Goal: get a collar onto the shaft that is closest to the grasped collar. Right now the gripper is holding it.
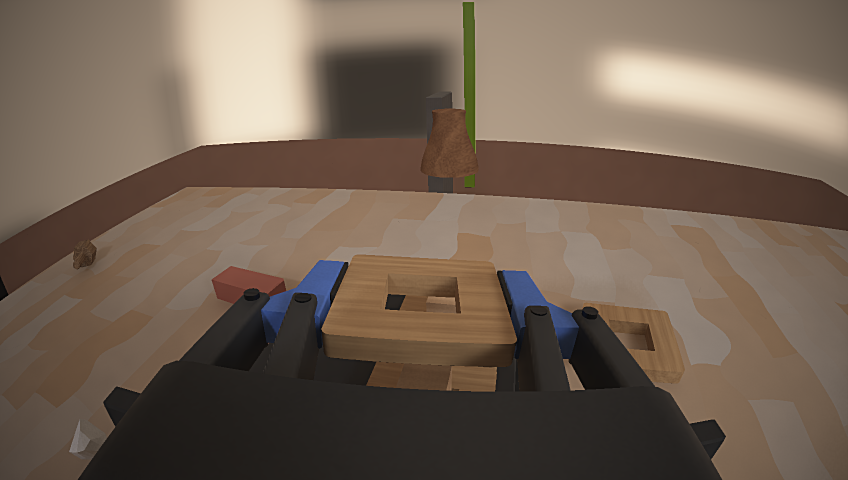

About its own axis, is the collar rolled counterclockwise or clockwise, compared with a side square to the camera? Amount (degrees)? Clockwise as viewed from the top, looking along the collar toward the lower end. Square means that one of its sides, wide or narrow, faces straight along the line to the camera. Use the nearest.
0 degrees
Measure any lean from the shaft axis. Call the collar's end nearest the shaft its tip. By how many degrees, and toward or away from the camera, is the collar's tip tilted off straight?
4 degrees, toward the camera.
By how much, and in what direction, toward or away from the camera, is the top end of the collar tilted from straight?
4° away from the camera
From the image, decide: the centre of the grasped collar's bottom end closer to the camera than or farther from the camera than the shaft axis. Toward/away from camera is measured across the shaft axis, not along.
farther
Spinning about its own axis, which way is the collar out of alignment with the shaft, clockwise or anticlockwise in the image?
It's out anticlockwise.
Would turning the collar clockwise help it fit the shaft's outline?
Yes.
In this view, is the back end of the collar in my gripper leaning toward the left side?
No
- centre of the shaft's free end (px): (423, 378)
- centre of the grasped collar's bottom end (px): (420, 313)
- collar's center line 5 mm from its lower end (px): (421, 299)
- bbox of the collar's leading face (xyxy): [321, 273, 513, 367]
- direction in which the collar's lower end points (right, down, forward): [-0.05, 0.93, 0.37]
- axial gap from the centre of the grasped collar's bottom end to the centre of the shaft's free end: 26 mm
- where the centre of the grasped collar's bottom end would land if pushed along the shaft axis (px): (422, 375)
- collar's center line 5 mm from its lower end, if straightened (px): (419, 300)
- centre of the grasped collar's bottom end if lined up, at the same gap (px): (421, 317)
